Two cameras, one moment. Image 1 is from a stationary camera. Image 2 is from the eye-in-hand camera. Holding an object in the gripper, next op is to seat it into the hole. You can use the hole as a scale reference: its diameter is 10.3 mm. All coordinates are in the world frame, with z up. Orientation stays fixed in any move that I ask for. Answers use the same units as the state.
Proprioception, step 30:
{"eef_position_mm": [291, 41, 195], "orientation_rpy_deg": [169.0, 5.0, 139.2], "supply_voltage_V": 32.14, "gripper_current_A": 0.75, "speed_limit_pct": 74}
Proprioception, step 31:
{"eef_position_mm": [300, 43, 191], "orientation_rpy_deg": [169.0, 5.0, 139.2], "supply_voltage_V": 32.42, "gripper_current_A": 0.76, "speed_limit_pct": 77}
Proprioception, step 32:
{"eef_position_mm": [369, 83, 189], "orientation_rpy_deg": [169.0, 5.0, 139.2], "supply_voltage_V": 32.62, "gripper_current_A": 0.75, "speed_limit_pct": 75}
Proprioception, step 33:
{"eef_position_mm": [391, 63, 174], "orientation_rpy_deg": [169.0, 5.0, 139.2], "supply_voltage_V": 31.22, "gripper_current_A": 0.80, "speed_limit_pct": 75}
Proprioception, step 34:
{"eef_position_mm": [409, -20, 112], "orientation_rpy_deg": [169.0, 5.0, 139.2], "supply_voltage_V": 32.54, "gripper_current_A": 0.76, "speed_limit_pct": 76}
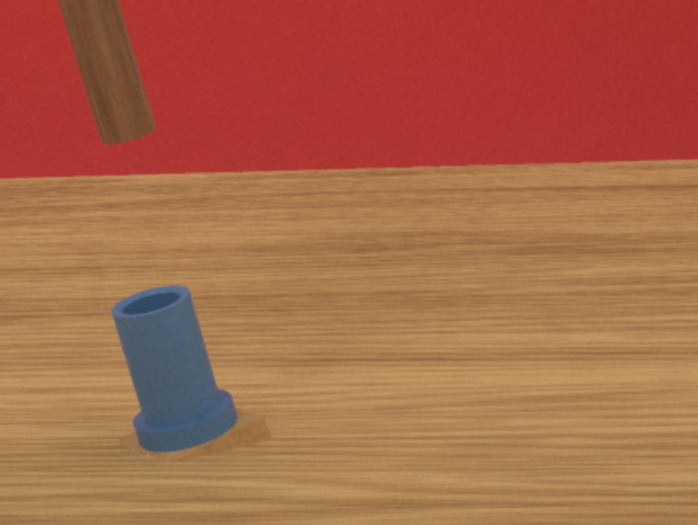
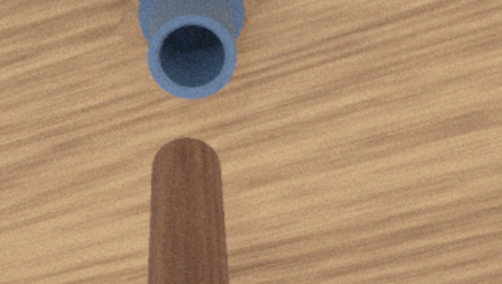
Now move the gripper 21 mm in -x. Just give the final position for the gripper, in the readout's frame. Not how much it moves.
[388, -20, 112]
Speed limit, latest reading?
76%
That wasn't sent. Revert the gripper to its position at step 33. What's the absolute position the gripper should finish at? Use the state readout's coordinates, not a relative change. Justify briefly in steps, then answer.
Now at [409, -20, 112]
Move by [-18, 83, 62]
x: 409 - 18 = 391
y: -20 + 83 = 63
z: 112 + 62 = 174
=> [391, 63, 174]
